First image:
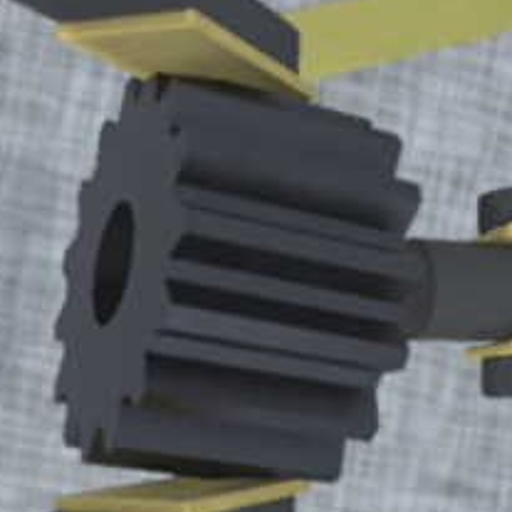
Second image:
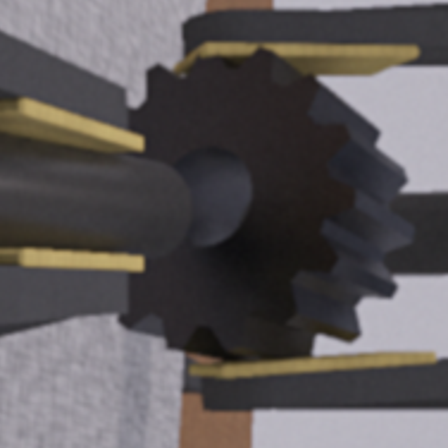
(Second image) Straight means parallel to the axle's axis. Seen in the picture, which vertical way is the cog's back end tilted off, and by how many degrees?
Down, 8°
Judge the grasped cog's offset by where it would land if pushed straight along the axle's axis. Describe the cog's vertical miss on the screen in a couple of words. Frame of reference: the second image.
Too far up
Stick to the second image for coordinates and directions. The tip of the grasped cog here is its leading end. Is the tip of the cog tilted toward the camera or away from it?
away
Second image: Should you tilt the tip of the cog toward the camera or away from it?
toward
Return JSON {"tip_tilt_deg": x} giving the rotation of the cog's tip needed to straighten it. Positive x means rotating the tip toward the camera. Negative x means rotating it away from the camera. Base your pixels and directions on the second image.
{"tip_tilt_deg": 3}
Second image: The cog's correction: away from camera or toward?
Away from the camera.
